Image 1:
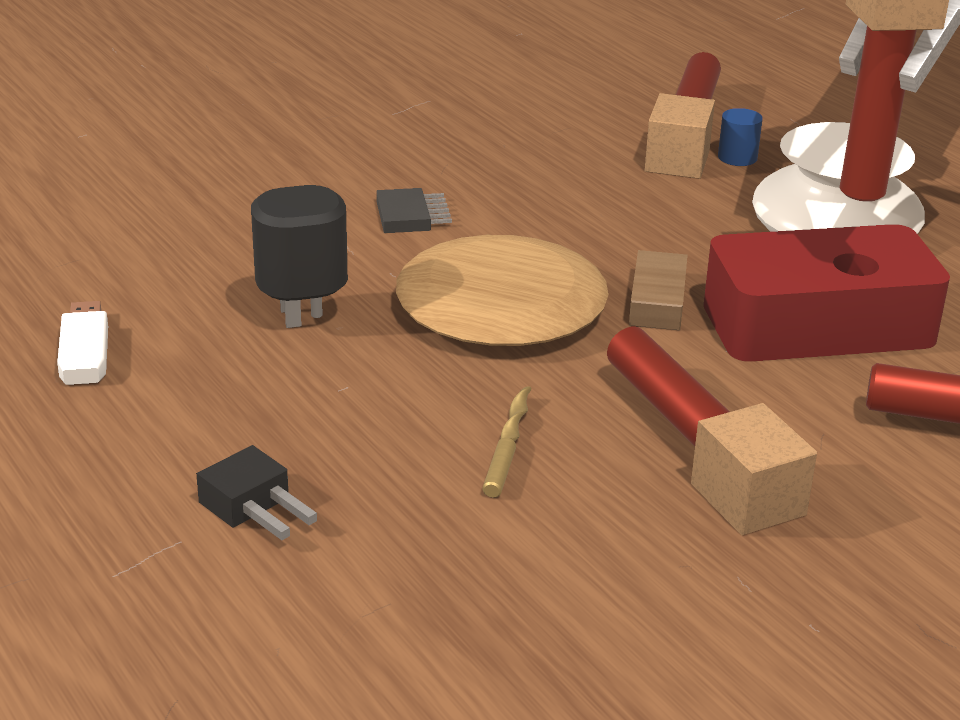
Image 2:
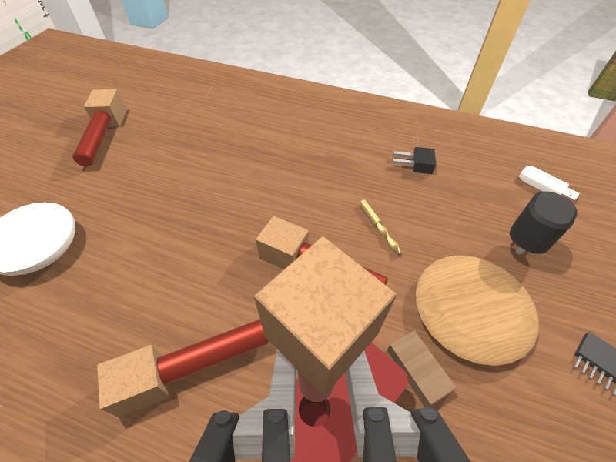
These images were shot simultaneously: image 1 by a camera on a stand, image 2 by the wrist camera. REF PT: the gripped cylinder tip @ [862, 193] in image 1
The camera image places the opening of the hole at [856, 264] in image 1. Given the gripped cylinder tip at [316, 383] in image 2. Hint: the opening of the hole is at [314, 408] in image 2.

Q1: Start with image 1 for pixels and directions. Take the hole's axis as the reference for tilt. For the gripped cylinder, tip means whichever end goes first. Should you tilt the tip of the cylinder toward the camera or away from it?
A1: away

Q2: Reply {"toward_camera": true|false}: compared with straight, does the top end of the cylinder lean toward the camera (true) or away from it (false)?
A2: {"toward_camera": false}

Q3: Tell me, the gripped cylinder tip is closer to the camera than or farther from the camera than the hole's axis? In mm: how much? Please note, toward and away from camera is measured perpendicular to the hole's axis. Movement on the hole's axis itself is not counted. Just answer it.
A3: closer, 4.9 mm
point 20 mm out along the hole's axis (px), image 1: [863, 221]
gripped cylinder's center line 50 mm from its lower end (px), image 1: [883, 74]
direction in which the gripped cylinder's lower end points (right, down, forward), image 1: [-0.04, 0.85, 0.52]
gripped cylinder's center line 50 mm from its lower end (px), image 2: [319, 354]
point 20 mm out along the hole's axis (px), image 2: [315, 401]
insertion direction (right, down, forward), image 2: [0.00, 0.60, 0.80]
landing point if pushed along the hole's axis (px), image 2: [315, 398]
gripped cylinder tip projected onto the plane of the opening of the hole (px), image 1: [849, 269]
